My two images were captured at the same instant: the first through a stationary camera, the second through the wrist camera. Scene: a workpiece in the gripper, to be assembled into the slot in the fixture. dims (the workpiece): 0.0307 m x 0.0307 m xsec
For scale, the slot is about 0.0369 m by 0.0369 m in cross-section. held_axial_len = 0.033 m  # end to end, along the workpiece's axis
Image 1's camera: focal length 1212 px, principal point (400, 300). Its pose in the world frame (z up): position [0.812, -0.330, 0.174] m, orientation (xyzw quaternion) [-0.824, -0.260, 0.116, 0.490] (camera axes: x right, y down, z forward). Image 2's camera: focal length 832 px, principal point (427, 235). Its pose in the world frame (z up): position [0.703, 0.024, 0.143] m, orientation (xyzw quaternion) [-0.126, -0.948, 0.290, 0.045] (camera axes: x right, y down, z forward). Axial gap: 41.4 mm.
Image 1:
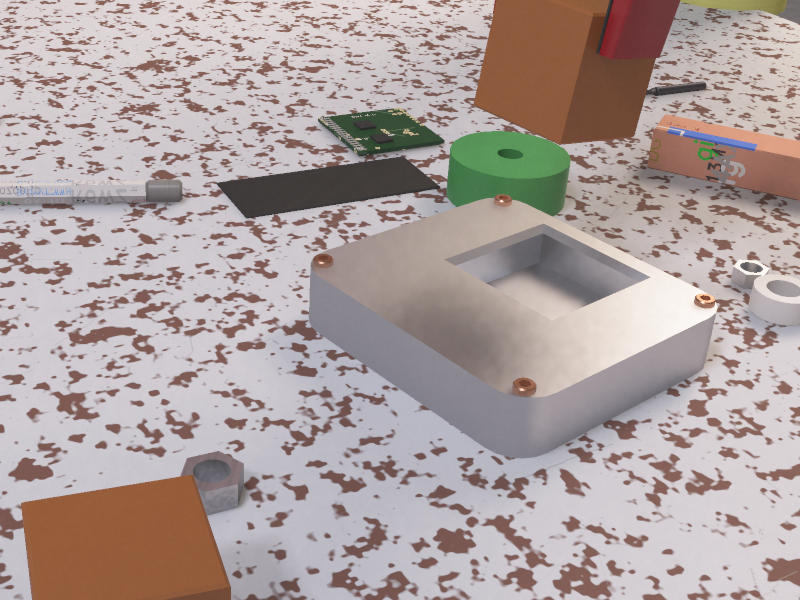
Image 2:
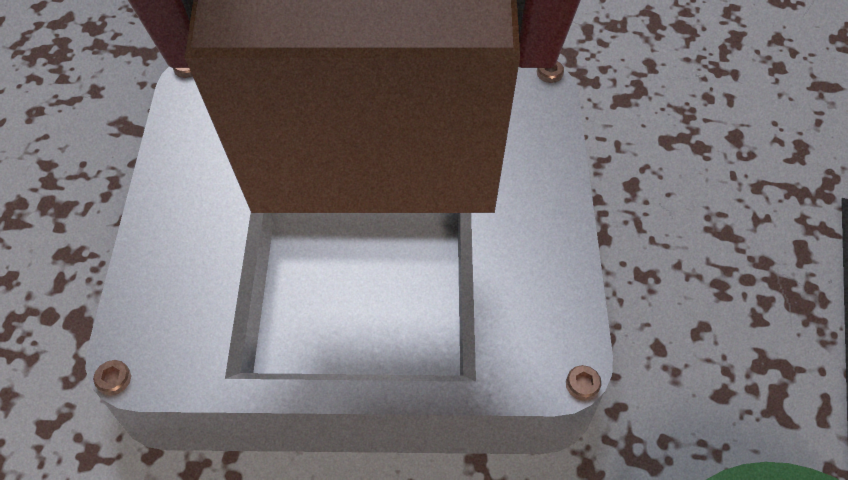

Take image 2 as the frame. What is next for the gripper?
Tilt the workpiece's upper end 9° away from the camera, pivoting on its lower end. Move the workpiece 4.9 mm left. Then guide it straight in.

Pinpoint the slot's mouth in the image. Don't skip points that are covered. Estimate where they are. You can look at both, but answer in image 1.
(547, 268)

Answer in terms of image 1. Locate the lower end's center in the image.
(553, 122)

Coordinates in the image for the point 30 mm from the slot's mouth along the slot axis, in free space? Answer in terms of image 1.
(561, 169)

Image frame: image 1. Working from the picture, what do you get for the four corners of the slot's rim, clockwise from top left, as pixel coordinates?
(454, 260), (543, 227), (641, 276), (551, 315)

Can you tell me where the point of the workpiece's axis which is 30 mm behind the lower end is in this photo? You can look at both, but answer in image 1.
(581, 10)

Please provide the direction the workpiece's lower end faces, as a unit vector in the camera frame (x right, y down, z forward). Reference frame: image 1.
[-0.19, 0.90, 0.40]

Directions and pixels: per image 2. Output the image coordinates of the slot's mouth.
(357, 273)

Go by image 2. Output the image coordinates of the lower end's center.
(376, 113)

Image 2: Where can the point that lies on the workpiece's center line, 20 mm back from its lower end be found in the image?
(366, 14)

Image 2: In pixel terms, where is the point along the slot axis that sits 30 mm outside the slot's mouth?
(345, 165)

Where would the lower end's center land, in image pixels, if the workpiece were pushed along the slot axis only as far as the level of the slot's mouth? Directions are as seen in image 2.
(385, 274)

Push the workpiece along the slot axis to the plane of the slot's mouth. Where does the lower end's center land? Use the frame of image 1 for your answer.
(534, 261)

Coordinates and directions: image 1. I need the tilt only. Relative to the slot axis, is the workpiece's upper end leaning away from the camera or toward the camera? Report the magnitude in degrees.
away, 7°
